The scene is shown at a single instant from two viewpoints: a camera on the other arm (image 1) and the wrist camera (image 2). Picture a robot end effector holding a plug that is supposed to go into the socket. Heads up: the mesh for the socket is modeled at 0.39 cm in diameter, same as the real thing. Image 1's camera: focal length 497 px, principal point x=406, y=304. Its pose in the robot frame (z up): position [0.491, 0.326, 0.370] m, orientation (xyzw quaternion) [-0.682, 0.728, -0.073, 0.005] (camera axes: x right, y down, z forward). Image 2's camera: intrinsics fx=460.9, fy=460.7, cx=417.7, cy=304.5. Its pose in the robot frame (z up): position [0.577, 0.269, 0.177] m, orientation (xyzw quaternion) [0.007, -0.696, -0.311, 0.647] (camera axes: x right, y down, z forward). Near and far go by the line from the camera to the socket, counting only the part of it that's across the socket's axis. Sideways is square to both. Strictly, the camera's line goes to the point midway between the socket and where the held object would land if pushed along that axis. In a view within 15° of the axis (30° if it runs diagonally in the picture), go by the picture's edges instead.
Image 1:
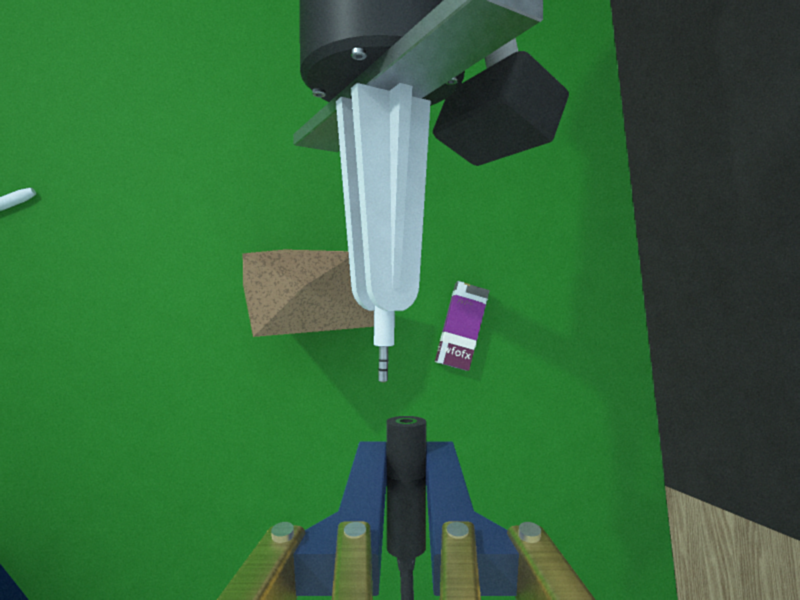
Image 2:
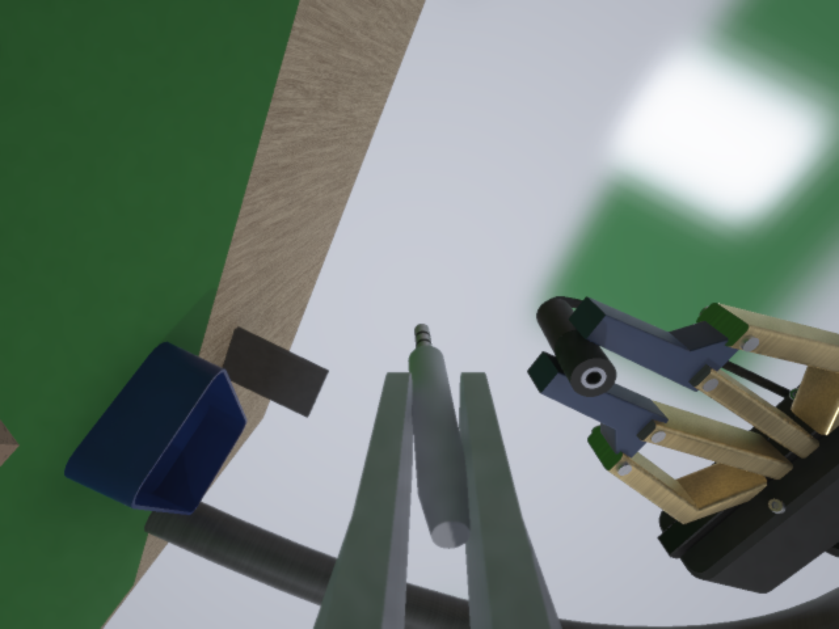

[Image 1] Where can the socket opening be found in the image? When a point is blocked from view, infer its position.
x=406, y=421
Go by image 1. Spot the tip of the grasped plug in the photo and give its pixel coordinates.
x=383, y=381
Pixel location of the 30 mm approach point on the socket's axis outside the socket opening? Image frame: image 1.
x=406, y=315
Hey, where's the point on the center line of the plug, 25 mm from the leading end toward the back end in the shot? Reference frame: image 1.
x=384, y=314
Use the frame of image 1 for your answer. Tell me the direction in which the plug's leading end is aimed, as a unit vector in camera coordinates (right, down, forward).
[-0.03, 1.00, 0.09]
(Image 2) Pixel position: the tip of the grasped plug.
x=421, y=329
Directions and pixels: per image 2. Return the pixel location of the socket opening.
x=593, y=378
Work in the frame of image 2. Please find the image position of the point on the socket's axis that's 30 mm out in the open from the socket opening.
x=648, y=466
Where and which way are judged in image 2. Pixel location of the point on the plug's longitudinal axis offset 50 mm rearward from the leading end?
x=446, y=505
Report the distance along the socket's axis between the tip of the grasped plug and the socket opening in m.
0.0026 m
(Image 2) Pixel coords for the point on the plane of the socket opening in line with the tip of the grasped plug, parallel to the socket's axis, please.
x=421, y=324
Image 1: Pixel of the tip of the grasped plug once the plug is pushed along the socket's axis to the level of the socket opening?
x=383, y=388
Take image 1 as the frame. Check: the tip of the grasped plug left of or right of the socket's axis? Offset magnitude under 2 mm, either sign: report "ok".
left
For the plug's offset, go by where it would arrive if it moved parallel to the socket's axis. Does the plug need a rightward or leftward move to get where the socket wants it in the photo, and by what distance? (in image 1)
Rightward, 7.4 mm
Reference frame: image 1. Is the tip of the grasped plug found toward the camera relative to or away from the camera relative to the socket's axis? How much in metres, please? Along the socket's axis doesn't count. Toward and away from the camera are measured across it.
away, 0.0446 m
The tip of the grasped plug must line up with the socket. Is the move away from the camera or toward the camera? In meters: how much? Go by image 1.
toward, 0.0446 m
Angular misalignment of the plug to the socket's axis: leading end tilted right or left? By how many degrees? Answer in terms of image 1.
left, 1.4 deg
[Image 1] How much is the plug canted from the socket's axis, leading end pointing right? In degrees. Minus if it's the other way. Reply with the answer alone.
-1.4
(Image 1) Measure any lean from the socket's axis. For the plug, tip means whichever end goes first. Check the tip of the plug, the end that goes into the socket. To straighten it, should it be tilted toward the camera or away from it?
Toward the camera
